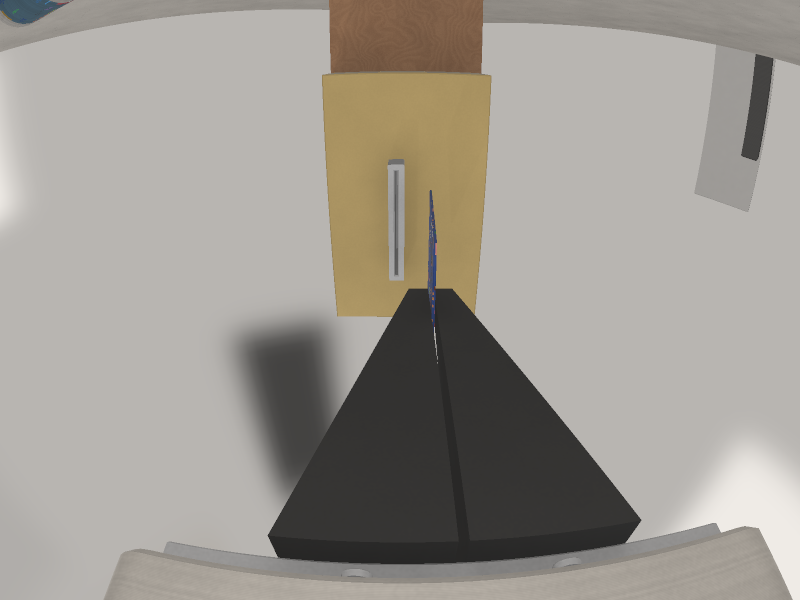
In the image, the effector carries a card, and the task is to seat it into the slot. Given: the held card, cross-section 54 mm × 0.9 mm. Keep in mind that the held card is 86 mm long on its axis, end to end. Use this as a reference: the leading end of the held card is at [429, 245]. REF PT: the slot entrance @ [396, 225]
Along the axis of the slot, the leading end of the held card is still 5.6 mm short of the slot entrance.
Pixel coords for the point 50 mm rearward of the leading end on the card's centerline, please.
[431, 284]

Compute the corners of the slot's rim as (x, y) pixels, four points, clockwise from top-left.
[394, 172], [397, 172], [398, 273], [395, 273]

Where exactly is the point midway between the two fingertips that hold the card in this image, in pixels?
[430, 293]

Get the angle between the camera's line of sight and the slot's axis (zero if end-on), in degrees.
21 degrees

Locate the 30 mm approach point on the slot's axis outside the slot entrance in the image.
[395, 250]

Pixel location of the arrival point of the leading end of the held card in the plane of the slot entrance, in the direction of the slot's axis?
[428, 240]

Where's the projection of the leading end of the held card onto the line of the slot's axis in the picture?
[396, 229]

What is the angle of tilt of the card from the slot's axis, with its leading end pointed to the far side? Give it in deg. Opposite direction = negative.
6

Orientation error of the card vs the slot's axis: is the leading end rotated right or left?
right

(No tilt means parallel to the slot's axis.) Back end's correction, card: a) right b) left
a

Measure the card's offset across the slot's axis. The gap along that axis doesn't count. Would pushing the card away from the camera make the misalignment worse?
Yes

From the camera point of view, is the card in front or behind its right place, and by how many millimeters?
Behind, 8.9 mm

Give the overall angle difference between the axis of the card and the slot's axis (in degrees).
7 degrees
